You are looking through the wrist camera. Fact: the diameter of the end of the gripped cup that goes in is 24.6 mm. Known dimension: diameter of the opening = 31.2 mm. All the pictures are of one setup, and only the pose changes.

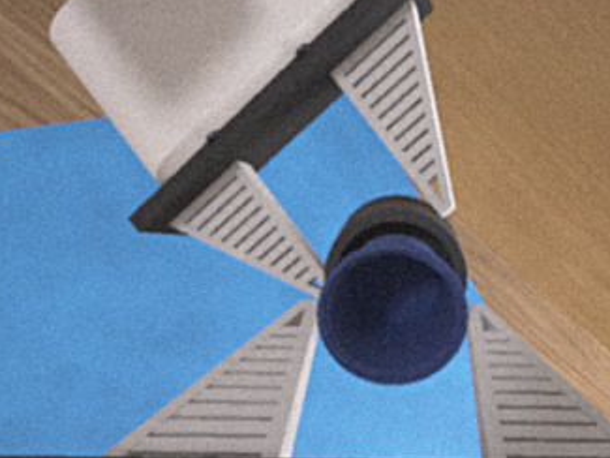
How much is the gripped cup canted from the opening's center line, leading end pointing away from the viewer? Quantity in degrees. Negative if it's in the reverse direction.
0

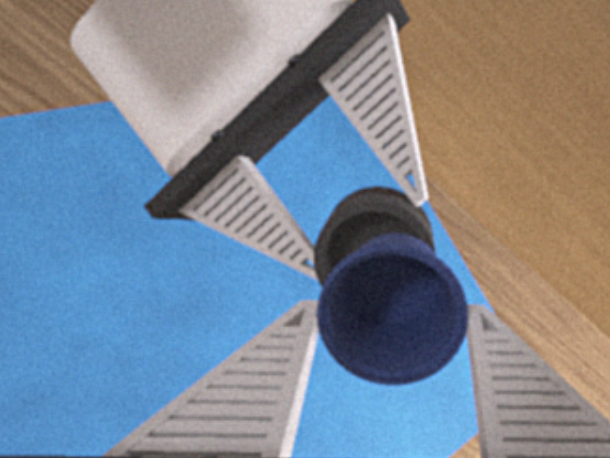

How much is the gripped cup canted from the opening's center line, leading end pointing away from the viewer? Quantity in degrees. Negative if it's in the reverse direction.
+2
